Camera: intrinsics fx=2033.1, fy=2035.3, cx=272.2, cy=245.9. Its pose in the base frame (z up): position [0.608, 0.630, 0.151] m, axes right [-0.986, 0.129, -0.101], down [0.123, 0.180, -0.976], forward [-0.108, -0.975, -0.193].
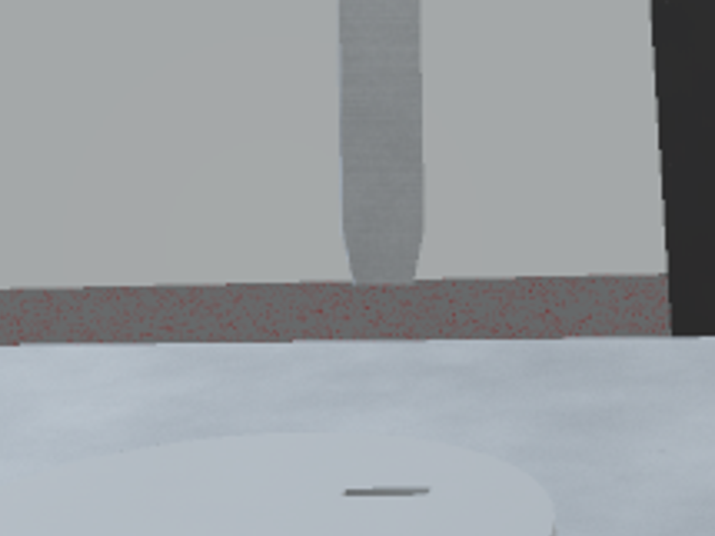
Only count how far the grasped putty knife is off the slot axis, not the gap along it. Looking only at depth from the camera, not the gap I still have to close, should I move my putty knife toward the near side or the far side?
Toward the near side.

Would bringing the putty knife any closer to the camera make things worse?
No

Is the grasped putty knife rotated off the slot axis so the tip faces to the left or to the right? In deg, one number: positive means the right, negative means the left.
-4.4

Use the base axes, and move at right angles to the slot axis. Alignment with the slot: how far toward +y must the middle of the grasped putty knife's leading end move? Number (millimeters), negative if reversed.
4

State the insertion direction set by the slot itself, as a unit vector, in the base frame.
[0.00, 0.00, -1.00]

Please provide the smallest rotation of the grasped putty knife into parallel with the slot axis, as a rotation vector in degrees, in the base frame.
[-16, 7, 0]

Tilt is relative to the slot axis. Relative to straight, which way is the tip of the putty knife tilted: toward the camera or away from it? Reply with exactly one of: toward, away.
toward

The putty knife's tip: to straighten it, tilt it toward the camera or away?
Away, by 16.8°.

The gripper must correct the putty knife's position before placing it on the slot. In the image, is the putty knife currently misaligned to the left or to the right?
To the right

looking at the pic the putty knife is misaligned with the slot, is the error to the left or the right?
to the right

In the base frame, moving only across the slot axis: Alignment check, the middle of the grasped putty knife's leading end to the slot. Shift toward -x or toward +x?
+x

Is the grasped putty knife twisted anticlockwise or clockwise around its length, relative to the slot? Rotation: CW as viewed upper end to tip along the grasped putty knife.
anticlockwise

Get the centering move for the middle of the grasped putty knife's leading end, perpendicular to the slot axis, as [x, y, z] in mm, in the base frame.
[3.0, 3.8, 0.0]
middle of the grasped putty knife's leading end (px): [383, 284]
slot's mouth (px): [386, 491]
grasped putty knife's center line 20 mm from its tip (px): [381, 147]
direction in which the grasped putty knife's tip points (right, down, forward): [0.01, 1.00, -0.09]
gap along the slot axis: 30 mm
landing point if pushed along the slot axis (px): [401, 481]
